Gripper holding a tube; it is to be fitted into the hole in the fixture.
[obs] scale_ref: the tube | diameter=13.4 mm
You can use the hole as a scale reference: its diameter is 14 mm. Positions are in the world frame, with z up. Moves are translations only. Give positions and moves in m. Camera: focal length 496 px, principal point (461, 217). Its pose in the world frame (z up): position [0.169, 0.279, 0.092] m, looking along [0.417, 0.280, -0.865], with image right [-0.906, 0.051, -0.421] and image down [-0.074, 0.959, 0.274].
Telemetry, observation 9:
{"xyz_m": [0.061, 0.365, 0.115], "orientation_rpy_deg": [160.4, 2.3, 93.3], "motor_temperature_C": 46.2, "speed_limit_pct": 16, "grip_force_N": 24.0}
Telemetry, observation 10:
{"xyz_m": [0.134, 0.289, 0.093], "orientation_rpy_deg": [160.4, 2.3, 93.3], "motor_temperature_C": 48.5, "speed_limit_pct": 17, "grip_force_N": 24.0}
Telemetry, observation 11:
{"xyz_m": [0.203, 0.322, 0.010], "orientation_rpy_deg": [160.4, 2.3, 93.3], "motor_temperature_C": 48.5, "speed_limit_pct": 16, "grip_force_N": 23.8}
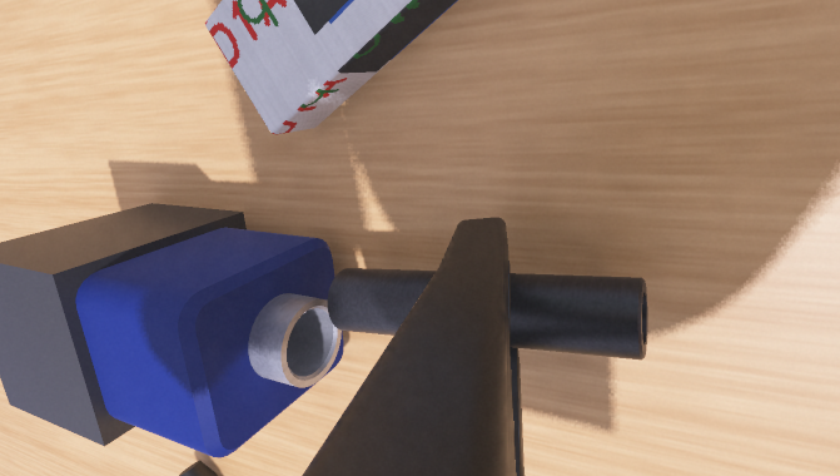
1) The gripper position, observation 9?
[0.061, 0.365, 0.115]
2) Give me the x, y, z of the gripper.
[0.203, 0.322, 0.010]
